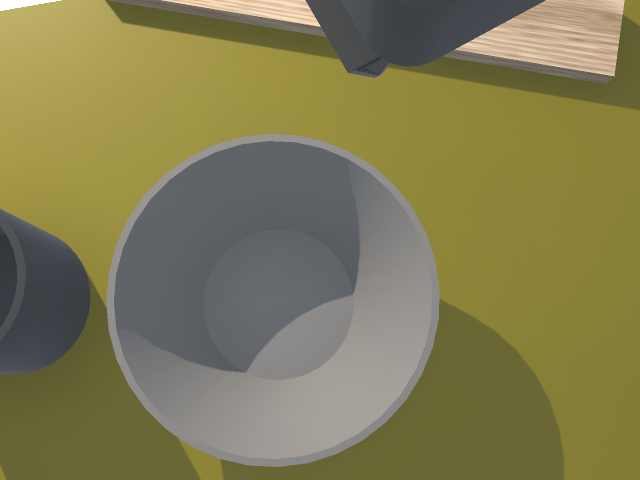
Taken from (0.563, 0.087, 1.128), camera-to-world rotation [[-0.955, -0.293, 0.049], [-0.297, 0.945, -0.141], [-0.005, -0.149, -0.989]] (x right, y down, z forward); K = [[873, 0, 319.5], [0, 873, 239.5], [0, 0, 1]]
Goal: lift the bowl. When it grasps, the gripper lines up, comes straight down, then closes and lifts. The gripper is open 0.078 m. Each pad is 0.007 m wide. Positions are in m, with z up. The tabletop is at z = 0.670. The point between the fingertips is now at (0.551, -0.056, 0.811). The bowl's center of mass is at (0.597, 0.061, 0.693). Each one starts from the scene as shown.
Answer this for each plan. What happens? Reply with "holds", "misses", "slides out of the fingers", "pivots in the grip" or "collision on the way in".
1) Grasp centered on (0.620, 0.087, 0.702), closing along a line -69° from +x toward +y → collision on the way in
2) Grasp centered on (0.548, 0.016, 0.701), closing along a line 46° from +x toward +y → pivots in the grip
